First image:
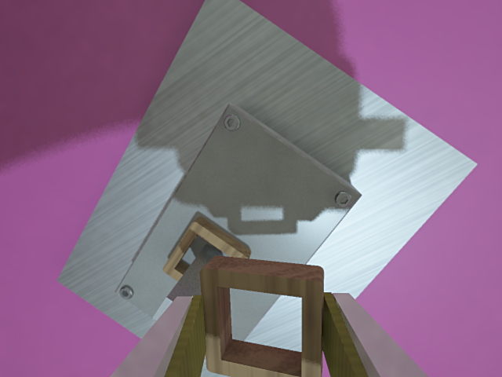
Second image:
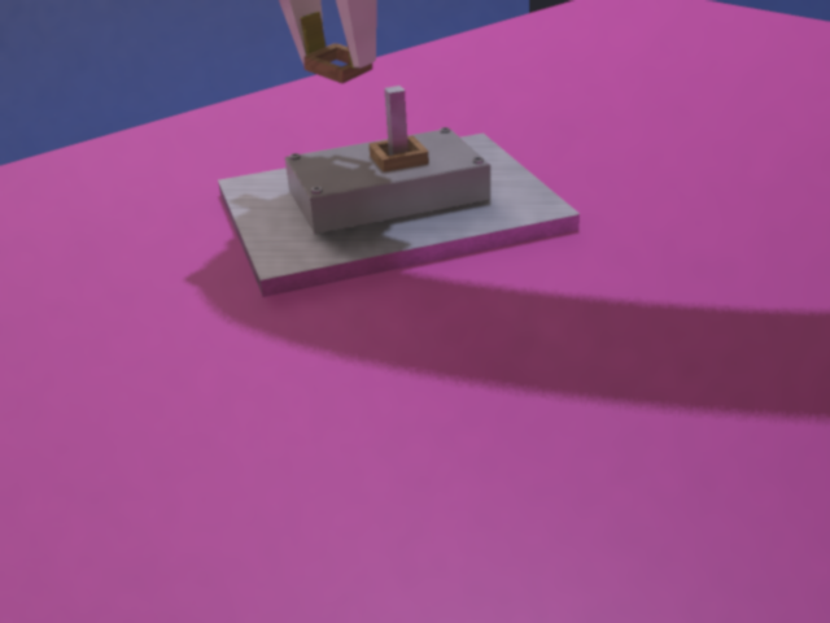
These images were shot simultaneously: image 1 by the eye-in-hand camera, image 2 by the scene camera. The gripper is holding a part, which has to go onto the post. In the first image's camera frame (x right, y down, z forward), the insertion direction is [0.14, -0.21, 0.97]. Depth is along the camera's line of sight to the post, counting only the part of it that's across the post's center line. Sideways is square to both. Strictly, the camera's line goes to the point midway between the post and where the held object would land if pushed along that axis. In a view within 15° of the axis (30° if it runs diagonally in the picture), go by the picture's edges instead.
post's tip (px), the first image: [171, 316]
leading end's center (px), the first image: [266, 311]
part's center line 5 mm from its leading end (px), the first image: [261, 323]
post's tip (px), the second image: [394, 89]
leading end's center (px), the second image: [338, 69]
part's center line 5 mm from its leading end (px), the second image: [338, 61]
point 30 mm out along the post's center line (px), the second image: [391, 35]
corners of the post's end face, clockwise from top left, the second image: [384, 88], [399, 85], [404, 90], [389, 92]
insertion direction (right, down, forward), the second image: [0.05, 0.85, 0.53]
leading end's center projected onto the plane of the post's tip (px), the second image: [340, 86]
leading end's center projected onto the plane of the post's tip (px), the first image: [269, 290]

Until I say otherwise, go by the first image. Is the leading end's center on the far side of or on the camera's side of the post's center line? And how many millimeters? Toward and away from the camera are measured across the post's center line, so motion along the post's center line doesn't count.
21.9 mm to the camera's side

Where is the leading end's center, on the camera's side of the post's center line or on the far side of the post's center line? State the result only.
camera's side

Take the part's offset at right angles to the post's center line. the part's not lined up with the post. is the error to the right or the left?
to the right

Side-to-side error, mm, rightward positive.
24.0 mm

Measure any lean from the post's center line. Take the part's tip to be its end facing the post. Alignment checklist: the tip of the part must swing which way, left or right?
left

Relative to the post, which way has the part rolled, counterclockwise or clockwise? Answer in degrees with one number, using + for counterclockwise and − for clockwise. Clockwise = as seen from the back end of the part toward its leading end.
36

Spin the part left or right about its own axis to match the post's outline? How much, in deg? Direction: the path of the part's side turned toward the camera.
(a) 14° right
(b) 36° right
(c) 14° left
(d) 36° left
b

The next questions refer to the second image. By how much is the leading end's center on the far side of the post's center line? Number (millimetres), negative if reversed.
11.4

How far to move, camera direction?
11.4 mm toward the camera.

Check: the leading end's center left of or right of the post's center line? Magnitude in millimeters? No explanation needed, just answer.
30.4 mm left

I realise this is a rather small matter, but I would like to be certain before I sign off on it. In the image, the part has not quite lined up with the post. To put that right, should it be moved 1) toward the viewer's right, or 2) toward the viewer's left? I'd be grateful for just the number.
1
